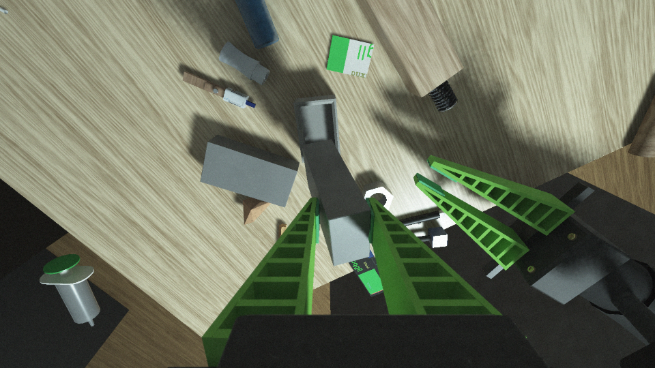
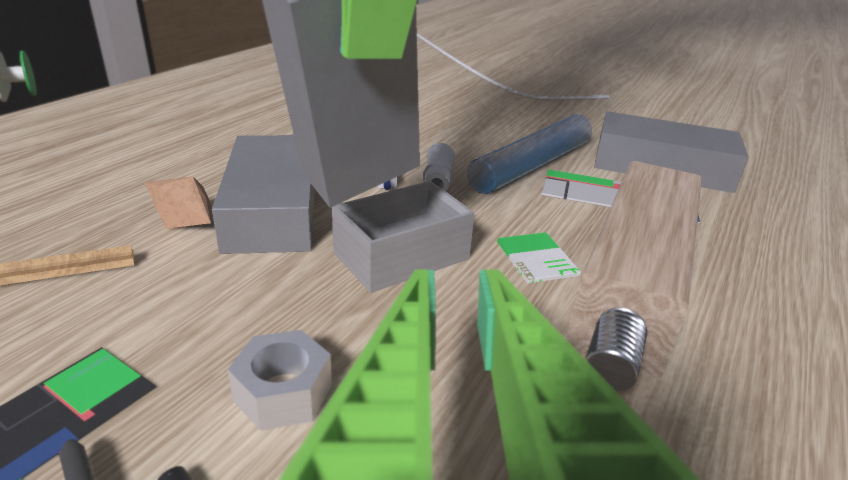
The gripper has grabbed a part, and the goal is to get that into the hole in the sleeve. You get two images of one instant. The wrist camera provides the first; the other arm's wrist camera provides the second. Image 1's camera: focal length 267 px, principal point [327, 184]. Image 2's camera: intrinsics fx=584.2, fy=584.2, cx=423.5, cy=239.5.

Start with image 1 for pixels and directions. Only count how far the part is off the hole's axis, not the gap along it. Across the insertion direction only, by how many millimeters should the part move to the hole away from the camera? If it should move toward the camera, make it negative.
-18 mm

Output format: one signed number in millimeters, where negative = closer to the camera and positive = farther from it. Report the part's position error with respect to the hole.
18

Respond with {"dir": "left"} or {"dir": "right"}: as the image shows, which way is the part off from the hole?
{"dir": "right"}

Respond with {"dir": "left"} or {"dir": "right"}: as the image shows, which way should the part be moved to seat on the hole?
{"dir": "left"}

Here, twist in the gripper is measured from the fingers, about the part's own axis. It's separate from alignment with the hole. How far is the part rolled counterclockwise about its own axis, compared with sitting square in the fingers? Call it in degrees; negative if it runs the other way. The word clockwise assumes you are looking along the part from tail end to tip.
4.8

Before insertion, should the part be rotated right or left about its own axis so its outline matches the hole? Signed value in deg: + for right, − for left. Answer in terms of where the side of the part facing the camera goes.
0.8

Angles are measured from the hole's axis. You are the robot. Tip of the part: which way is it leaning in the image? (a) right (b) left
b

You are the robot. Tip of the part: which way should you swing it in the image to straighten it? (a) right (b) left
a

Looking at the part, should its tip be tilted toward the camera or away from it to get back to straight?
away

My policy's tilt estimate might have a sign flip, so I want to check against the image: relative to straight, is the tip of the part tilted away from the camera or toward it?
The tip is tilted toward the camera.
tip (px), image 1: [319, 164]
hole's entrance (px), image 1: [318, 132]
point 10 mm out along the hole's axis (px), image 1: [317, 135]
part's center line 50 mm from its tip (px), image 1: [337, 208]
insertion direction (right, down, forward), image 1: [-0.01, -0.43, 0.90]
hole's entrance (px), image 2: [403, 209]
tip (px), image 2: [361, 170]
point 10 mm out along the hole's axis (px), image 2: [404, 186]
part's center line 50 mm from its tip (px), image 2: [346, 48]
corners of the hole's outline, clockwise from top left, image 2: [343, 207], [428, 185], [462, 210], [374, 236]
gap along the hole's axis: 21 mm
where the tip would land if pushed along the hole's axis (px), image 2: [361, 219]
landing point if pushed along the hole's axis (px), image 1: [319, 154]
